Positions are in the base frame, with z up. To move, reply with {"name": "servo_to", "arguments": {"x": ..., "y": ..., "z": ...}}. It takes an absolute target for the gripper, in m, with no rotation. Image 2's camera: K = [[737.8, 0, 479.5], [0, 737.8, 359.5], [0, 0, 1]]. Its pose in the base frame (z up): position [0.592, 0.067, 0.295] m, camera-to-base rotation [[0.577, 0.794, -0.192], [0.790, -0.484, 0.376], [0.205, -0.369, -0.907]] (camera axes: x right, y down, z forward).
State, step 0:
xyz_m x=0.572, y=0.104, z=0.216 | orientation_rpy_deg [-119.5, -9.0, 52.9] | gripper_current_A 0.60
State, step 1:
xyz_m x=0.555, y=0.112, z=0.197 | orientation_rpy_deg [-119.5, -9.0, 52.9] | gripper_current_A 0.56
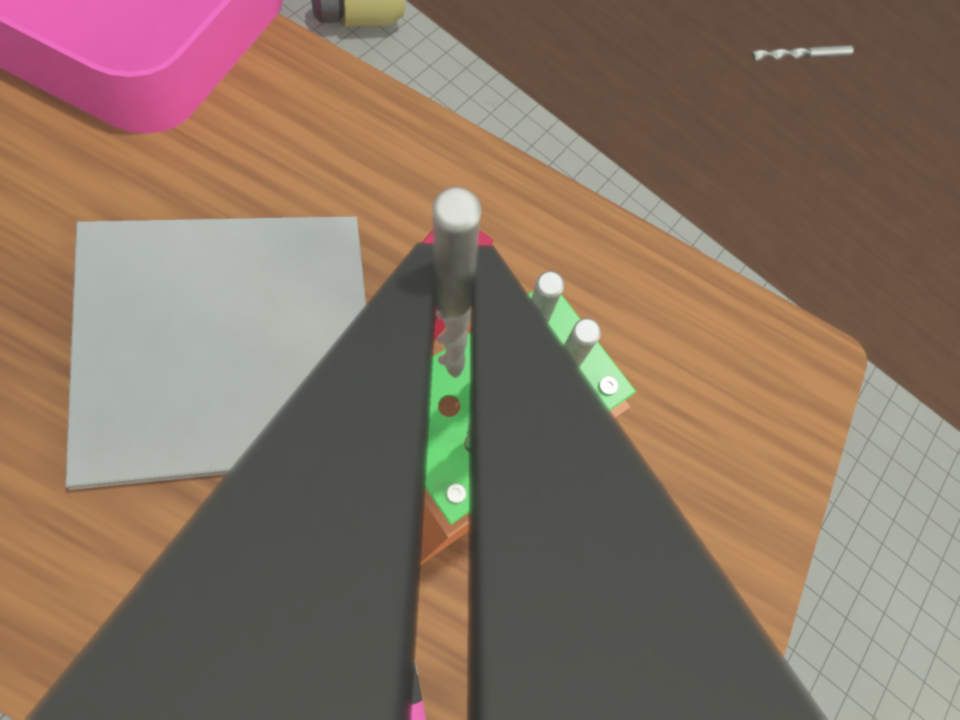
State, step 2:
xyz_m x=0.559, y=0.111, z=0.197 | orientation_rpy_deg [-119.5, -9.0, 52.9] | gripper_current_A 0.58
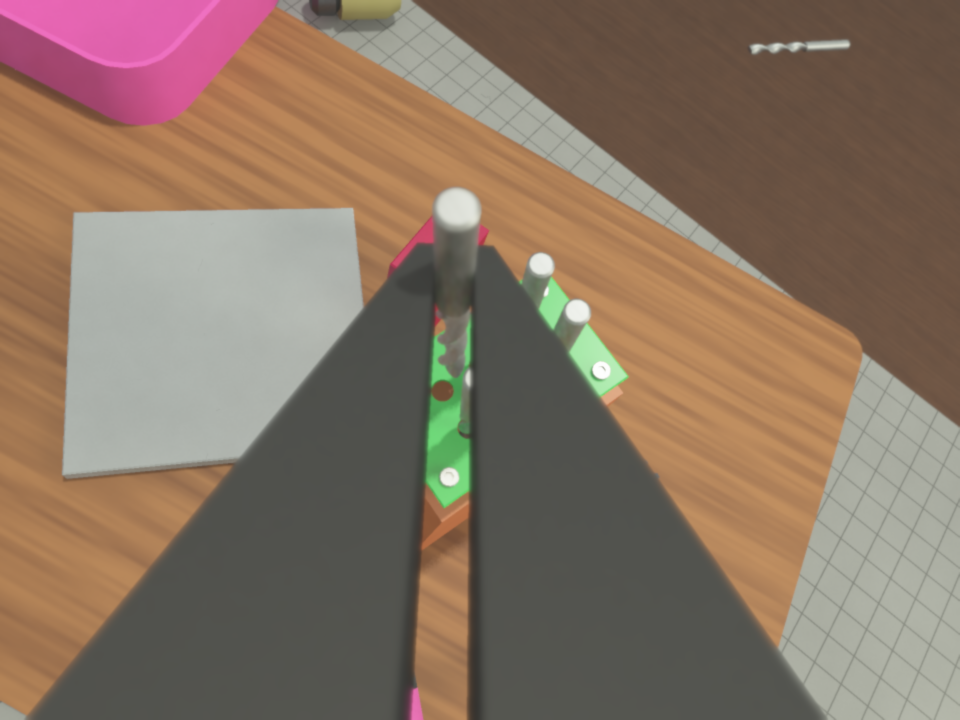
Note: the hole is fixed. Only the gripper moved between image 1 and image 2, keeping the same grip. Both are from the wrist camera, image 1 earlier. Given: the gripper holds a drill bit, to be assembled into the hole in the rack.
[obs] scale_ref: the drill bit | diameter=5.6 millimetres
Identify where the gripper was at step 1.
x=0.555, y=0.112, z=0.197
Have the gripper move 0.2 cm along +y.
{"name": "servo_to", "arguments": {"x": 0.559, "y": 0.113, "z": 0.197}}
